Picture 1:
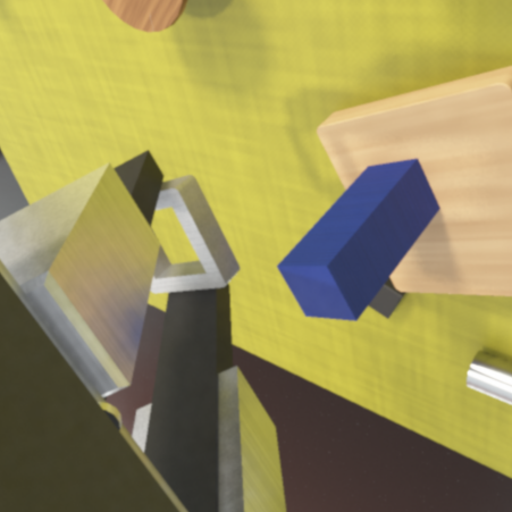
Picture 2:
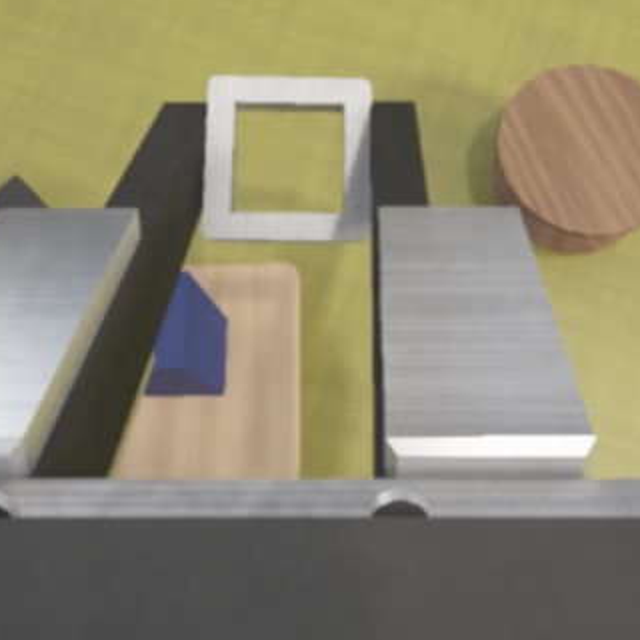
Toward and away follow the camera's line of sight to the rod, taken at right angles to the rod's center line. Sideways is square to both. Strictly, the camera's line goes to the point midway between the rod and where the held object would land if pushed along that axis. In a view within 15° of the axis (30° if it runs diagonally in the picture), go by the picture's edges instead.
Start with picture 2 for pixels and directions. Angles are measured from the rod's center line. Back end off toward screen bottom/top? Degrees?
Toward screen bottom, 10°

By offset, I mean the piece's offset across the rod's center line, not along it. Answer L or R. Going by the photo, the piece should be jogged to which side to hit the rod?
L

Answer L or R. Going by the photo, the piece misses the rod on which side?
R

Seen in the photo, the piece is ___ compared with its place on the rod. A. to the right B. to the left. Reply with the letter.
A

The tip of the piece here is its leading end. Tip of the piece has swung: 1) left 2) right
1

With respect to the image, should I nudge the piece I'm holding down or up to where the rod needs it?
down

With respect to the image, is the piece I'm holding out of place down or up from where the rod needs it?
up
